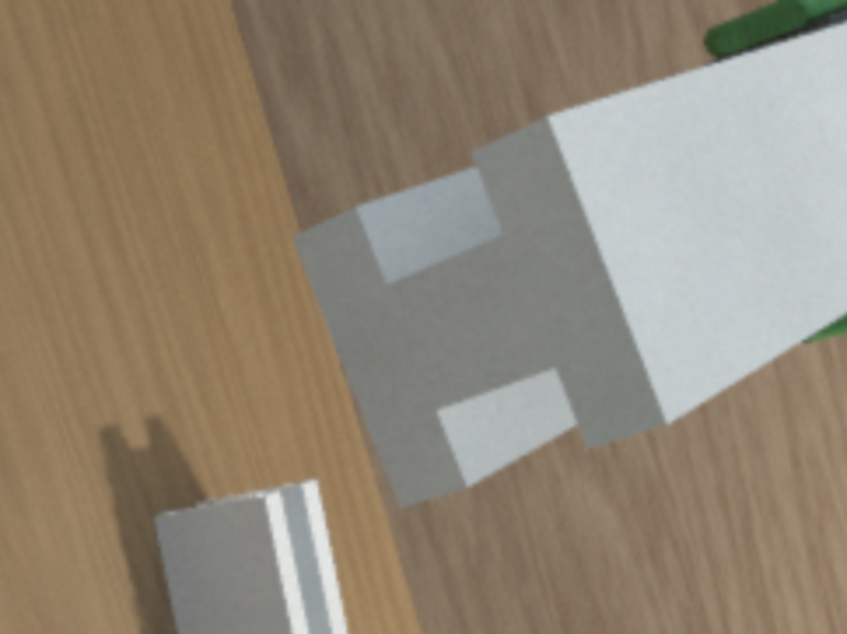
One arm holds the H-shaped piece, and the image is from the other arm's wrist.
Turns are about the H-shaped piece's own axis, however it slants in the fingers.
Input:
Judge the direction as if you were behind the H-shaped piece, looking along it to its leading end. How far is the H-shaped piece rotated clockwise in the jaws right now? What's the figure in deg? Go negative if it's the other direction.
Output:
4

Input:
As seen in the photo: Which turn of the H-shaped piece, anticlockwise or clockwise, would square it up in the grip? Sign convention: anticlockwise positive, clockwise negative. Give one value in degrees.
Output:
-4
